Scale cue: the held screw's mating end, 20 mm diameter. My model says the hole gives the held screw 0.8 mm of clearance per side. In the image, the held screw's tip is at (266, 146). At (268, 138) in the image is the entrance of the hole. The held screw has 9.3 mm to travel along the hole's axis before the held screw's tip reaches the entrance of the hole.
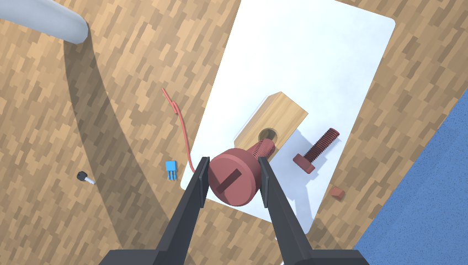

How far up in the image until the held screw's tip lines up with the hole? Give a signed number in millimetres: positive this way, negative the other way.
8

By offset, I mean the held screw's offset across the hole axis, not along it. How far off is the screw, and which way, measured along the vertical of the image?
8 mm toward the bottom

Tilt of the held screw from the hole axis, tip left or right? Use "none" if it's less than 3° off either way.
Right

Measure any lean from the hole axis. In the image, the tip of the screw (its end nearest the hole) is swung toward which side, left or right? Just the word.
right

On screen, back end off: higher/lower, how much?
Lower, 5°

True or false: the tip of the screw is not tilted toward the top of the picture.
False

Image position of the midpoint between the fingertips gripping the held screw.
(234, 168)

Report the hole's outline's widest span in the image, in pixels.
18

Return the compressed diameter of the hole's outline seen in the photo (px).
18

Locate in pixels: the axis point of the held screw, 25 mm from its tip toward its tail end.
(259, 153)

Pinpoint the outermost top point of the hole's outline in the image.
(269, 129)

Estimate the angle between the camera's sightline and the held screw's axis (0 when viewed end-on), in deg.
23

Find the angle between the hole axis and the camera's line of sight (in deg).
16

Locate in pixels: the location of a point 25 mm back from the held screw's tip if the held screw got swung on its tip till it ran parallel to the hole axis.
(272, 152)

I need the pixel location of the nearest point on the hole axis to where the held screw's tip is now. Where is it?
(270, 139)

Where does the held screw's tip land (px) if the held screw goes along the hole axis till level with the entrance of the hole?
(265, 144)
